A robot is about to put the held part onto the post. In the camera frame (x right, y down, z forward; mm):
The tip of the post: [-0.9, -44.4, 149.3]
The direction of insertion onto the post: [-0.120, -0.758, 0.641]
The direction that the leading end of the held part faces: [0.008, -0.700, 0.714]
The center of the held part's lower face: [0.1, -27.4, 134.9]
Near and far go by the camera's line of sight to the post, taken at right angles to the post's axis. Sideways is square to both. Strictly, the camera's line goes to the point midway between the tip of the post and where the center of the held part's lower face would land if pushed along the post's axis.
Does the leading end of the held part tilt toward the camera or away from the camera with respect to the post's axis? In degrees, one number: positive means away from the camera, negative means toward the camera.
6

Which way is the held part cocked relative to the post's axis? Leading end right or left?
Right

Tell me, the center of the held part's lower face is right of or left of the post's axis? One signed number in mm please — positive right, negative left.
-1.6

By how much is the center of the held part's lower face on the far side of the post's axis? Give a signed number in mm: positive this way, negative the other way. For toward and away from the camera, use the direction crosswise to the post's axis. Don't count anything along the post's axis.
-0.3
